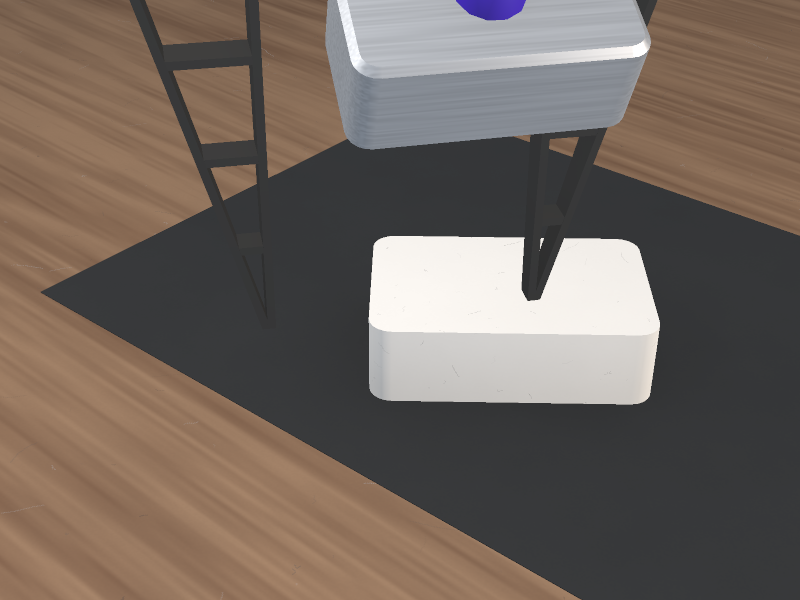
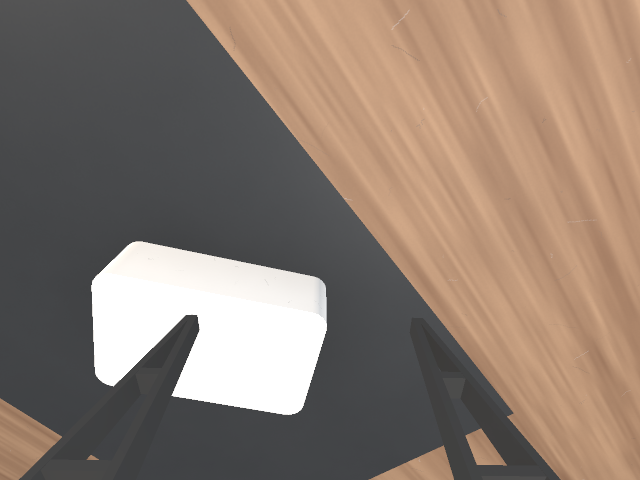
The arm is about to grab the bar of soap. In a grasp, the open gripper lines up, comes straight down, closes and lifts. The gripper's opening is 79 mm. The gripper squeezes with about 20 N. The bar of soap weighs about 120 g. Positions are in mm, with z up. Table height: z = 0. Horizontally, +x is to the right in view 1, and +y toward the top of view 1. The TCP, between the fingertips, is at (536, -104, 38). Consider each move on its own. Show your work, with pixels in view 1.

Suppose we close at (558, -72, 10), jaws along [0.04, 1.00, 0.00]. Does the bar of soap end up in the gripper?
Open fingertips: (465, 394) and (465, 264)
Their height above the table: 10 mm
Way in: clear.
The fingers overlap it by 18 mm from their tips.
Width at the pads: 59 mm
Once gripped, the pads press on it head-on.
Weight: about 120 g
Center of mass: (507, 316), 14 mm horizontally from the middle of where it's gripped
The pads can hold that.
Answer: Yes.

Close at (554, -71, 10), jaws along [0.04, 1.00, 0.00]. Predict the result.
Open fingertips: (452, 391) and (453, 262)
Their height above the table: 10 mm
Way in: clear.
The fingers overlap it by 18 mm from their tips.
Width at the pads: 59 mm
Once gripped, the pads press on it head-on.
Weight: about 120 g
Center of mass: (507, 316), 19 mm horizontally from the middle of where it's gripped
The pads can hold that.
Answer: It's held firmly, and lifts cleanly.
